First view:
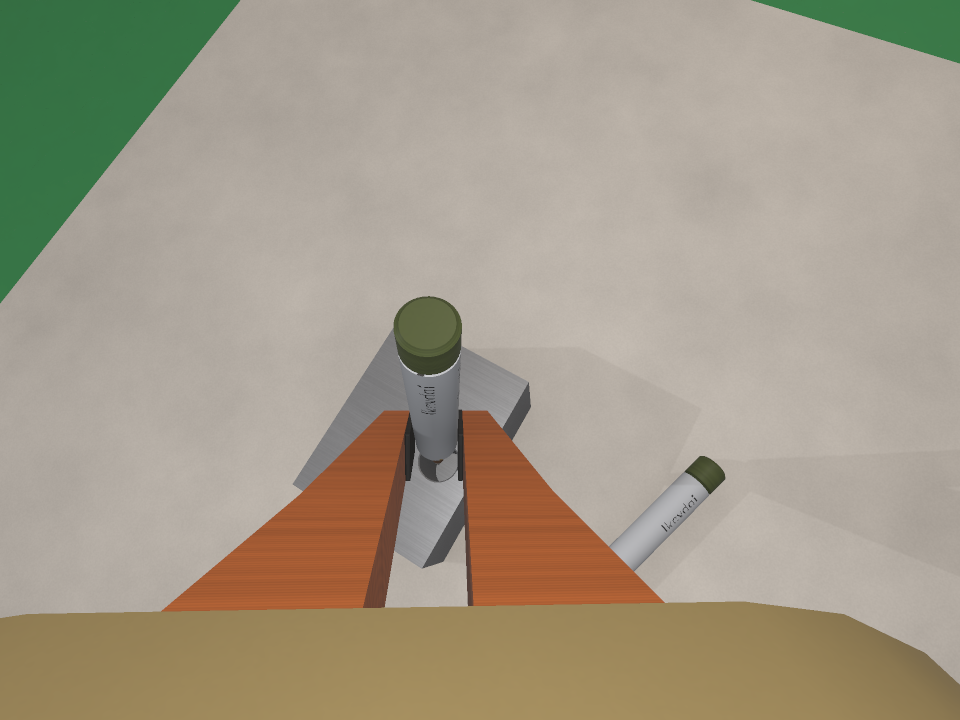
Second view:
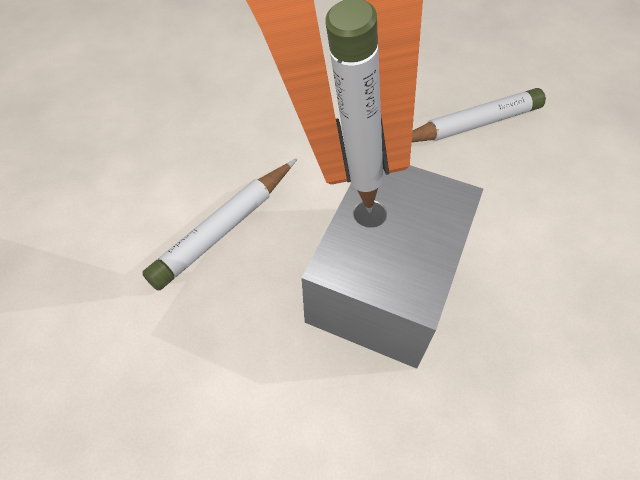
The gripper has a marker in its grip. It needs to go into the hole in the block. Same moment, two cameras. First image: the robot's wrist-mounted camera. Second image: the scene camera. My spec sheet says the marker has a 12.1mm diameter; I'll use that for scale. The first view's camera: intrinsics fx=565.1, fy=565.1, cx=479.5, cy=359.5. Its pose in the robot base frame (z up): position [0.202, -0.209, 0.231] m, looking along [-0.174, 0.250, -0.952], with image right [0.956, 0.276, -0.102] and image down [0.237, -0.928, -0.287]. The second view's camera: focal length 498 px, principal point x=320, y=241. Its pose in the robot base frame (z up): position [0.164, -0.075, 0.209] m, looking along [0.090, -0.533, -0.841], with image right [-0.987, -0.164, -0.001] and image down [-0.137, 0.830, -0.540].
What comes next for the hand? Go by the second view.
Swing the marker's tail end 6° right and 10° to the far side, pivoting on its leading end. Move the marker 1 mm to the near side. Then push it straight in.
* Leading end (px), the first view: x=438, y=463
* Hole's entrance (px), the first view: x=438, y=461
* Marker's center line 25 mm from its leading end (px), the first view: x=436, y=442
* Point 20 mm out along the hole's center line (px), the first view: x=427, y=453
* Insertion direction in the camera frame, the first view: [0.10, 0.29, 0.95]
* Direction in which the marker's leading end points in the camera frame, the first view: [-0.05, 0.41, 0.91]
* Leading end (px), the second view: x=369, y=211
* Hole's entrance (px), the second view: x=370, y=213
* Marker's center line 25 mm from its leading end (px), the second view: x=366, y=180
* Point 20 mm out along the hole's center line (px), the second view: x=374, y=182
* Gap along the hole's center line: 0 mm
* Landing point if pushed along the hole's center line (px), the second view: x=369, y=212
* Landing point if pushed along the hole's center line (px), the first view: x=438, y=463
